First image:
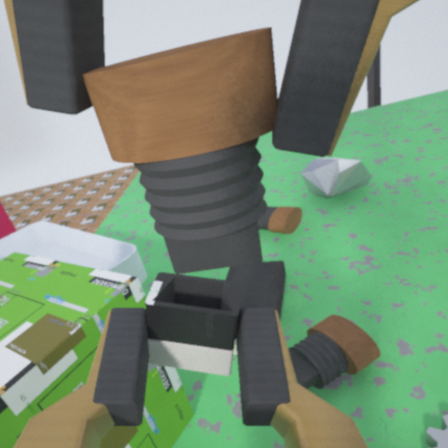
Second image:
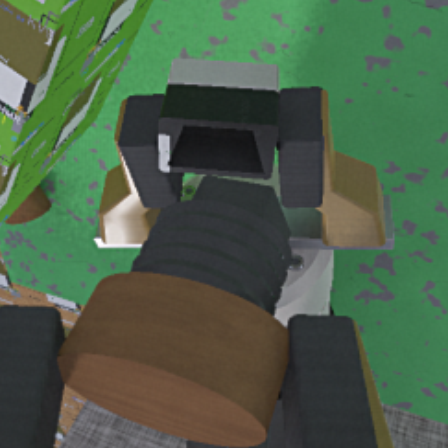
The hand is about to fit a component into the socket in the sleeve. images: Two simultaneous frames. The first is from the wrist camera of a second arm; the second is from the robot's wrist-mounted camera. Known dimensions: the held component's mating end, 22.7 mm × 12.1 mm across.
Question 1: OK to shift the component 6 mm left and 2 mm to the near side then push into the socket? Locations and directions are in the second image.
Not yet. Tilt the component's back end 14° right and 3° to the near side, pivoting on its tip. Twist it 6° clockwise, as seen from its back end. Then make that move, and push it straight in.
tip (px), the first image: [218, 256]
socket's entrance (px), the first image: [195, 292]
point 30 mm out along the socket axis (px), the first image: [199, 198]
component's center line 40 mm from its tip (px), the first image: [183, 99]
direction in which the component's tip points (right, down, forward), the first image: [0.21, 0.82, 0.54]
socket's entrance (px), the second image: [216, 149]
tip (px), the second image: [240, 200]
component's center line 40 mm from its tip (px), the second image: [172, 355]
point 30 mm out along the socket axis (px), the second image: [205, 245]
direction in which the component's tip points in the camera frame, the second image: [0.36, -0.69, 0.63]
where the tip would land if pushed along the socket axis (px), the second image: [242, 156]
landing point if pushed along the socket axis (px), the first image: [215, 298]
